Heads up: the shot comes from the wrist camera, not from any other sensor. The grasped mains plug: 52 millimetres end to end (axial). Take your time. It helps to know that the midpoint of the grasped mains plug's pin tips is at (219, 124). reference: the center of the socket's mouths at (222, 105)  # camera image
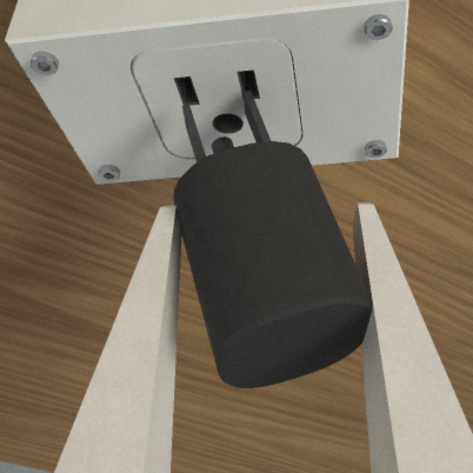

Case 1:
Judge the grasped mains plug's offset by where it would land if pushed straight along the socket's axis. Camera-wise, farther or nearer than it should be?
Farther

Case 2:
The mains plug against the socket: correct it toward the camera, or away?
toward the camera

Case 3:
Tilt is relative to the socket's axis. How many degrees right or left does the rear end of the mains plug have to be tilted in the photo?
16° left.

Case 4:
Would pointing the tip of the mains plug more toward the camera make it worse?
No

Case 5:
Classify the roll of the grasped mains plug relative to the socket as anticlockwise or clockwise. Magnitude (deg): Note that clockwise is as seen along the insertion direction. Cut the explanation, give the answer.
Clockwise, 7°

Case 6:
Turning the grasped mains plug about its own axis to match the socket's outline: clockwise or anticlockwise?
Anticlockwise
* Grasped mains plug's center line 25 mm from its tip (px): (251, 218)
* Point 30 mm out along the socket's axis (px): (217, 228)
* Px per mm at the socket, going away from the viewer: 3.2
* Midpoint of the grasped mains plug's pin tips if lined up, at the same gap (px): (222, 113)
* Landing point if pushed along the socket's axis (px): (219, 116)
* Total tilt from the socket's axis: 16°
